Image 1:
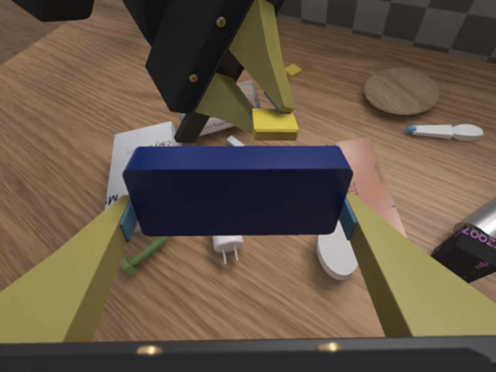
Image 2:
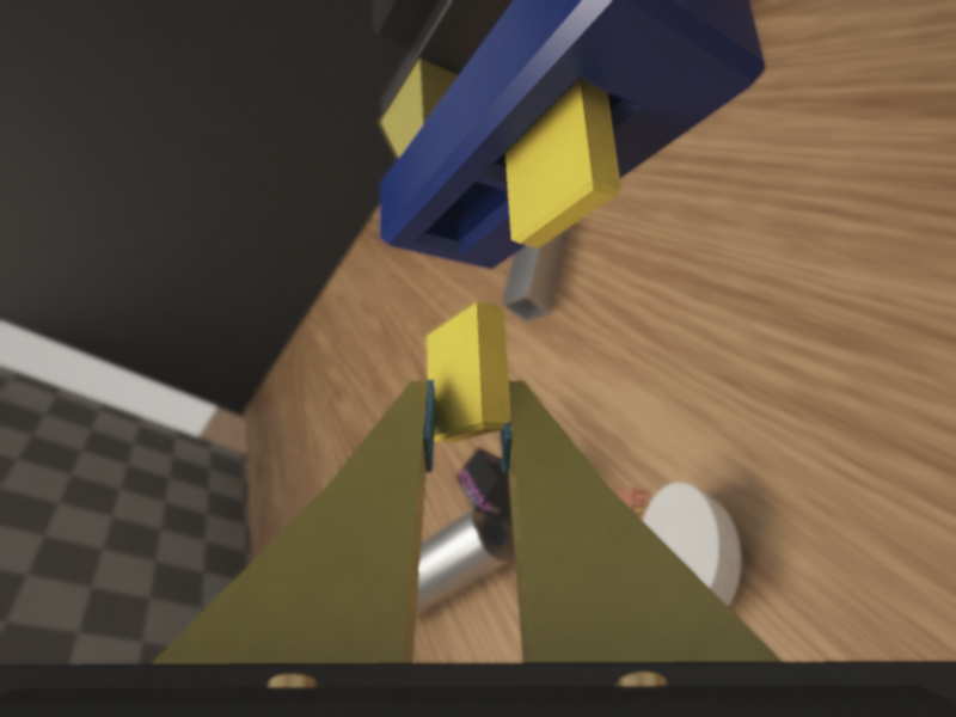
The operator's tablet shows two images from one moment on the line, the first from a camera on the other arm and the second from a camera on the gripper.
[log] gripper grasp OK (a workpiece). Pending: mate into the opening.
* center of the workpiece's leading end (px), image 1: [276, 135]
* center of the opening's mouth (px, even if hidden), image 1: [284, 171]
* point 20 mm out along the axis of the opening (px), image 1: [279, 145]
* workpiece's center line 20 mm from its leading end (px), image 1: [271, 116]
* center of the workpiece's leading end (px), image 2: [463, 318]
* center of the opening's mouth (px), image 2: [467, 222]
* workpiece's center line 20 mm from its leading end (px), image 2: [467, 417]
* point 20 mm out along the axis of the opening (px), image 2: [471, 308]
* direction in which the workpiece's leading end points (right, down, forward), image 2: [-0.04, -0.96, 0.28]
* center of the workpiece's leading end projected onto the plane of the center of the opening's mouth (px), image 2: [458, 216]
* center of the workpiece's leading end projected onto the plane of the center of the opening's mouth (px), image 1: [282, 165]
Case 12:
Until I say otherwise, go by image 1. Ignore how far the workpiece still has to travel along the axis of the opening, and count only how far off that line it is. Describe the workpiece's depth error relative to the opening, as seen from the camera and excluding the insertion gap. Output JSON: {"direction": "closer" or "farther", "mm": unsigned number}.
{"direction": "closer", "mm": 3.2}
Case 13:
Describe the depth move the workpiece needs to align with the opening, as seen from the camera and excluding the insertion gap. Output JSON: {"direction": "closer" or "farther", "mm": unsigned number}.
{"direction": "farther", "mm": 3.2}
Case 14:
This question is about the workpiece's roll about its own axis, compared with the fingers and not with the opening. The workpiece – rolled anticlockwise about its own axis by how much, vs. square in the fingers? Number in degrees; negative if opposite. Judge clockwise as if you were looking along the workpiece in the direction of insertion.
-30
